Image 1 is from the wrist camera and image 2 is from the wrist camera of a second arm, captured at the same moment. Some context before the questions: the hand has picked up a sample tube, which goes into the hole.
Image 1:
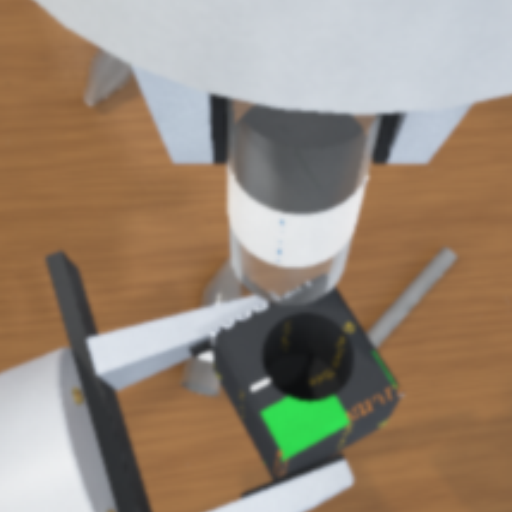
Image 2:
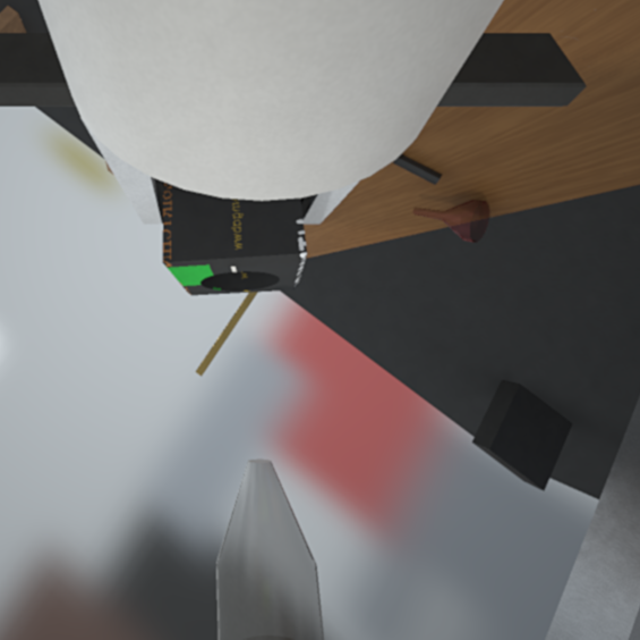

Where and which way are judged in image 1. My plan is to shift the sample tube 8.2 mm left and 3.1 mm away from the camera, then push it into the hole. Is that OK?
No. That move goes the wrong way. Shift the sample tube 8.2 mm right and 3.1 mm away from the camera. Then guide it straight in.
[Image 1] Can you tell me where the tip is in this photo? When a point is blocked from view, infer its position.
(283, 291)
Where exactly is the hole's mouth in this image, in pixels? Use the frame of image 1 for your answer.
(308, 356)
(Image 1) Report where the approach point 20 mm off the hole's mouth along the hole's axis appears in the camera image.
(313, 329)
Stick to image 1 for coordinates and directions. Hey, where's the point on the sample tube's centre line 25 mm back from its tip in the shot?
(289, 240)
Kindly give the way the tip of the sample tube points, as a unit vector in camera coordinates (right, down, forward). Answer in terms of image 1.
[0.01, 0.49, 0.87]
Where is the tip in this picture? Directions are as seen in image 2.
(259, 461)
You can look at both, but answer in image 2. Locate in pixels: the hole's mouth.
(239, 282)
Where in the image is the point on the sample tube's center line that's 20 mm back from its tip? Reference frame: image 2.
(265, 560)
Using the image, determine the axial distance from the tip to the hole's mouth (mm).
47.3
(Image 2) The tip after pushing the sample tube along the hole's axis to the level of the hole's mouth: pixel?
(247, 274)
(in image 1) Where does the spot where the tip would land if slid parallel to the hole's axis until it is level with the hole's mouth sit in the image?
(275, 361)
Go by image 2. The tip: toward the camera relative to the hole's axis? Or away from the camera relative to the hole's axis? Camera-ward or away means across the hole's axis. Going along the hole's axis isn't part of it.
toward
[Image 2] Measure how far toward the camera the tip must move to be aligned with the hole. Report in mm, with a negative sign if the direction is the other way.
-8.4
